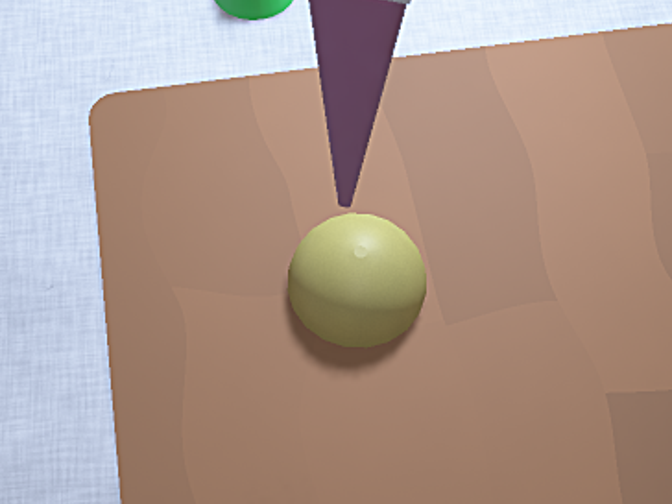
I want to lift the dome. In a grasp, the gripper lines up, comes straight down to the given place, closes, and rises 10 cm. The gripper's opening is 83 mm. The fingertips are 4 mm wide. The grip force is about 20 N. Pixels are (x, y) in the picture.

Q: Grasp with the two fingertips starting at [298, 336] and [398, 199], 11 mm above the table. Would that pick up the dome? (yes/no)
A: yes
